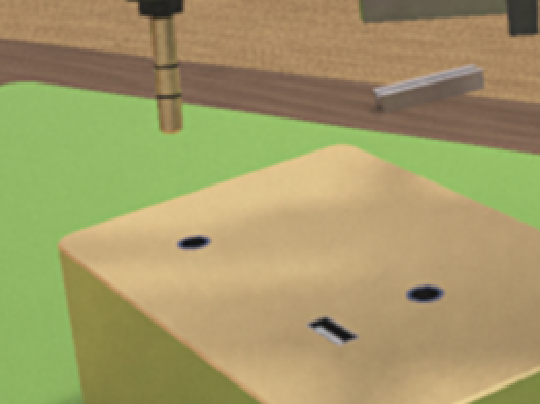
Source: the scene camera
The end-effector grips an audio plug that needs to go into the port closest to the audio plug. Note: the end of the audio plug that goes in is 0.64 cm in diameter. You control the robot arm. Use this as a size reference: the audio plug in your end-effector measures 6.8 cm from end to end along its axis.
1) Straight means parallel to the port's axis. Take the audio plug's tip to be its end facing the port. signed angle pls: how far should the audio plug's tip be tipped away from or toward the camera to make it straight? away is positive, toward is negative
+10°
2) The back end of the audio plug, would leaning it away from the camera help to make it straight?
No
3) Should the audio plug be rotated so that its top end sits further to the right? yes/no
no
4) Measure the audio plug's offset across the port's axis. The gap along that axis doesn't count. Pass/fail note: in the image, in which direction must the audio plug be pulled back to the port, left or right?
Right
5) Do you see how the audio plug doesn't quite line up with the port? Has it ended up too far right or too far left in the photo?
It's ended up too far left.
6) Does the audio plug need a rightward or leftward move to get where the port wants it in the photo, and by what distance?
Rightward, 1.8 mm
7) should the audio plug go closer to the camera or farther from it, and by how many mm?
closer to the camera, 4.5 mm
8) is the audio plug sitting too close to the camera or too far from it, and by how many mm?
too far from the camera, 4.5 mm
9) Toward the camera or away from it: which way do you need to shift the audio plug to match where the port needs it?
Toward
